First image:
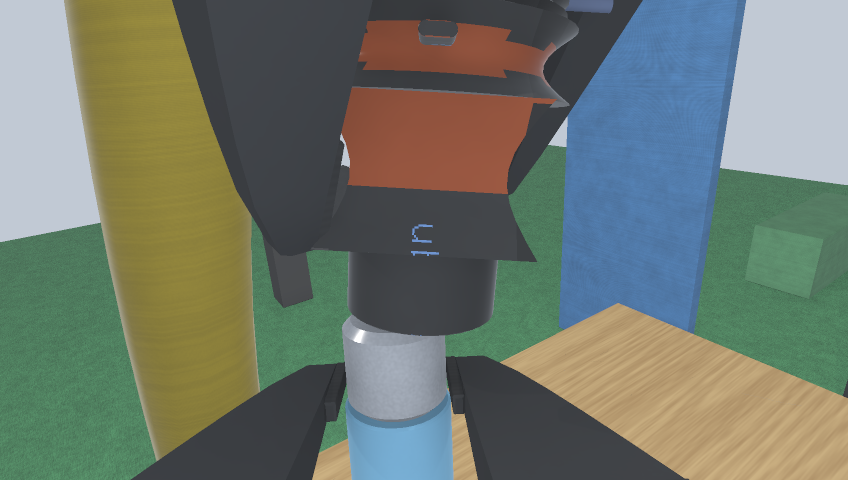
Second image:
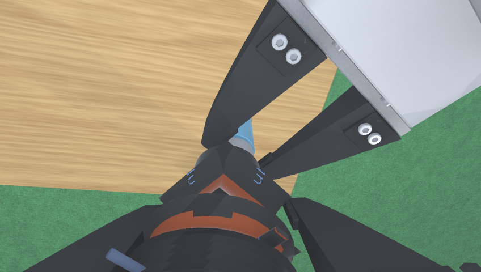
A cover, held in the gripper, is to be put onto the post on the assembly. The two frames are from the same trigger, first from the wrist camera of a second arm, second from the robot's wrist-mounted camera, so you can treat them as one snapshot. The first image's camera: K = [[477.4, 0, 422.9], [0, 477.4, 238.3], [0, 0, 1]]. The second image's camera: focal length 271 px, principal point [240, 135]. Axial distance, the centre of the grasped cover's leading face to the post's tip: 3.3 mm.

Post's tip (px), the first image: [392, 315]
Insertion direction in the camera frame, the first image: [0.04, 0.97, 0.23]
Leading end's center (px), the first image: [420, 305]
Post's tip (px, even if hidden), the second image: [232, 177]
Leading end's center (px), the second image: [227, 172]
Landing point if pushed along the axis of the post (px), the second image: [227, 167]
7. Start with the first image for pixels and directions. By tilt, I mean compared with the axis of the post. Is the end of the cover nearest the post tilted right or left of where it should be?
left
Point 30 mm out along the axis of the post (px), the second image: [232, 226]
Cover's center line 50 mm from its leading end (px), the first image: [433, 71]
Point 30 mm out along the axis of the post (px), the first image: [384, 186]
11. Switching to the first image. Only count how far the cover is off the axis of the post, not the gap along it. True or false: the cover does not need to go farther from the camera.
False
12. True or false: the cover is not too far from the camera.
True
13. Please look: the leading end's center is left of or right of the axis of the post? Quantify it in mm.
Right, 6.4 mm
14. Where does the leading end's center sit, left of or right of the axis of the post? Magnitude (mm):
Right, 6.4 mm
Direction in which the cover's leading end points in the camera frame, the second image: [0.04, -0.50, 0.86]
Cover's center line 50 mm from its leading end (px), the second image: [214, 265]
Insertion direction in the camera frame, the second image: [-0.02, -0.57, 0.82]
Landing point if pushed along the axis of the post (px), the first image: [421, 319]
